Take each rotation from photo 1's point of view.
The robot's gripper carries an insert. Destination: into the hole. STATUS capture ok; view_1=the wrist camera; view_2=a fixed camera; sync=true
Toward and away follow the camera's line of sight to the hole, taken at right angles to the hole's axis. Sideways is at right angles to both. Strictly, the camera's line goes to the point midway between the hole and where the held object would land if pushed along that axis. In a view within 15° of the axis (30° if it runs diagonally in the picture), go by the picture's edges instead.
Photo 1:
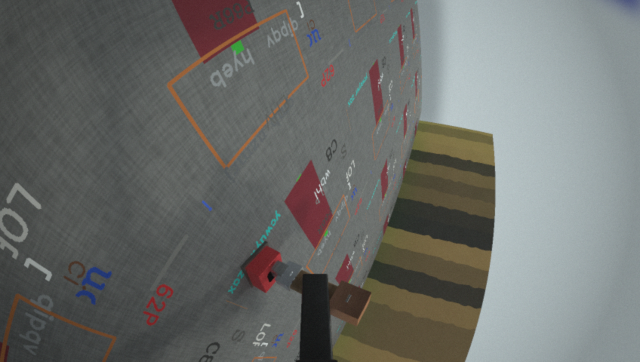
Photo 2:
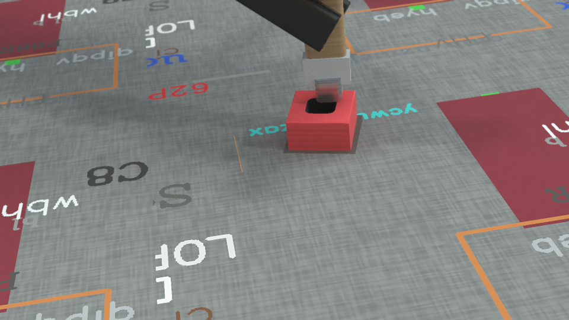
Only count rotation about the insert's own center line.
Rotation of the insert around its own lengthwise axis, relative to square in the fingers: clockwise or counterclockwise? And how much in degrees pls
Counterclockwise, 16°
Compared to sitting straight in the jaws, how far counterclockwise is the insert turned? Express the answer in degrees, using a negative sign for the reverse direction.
16
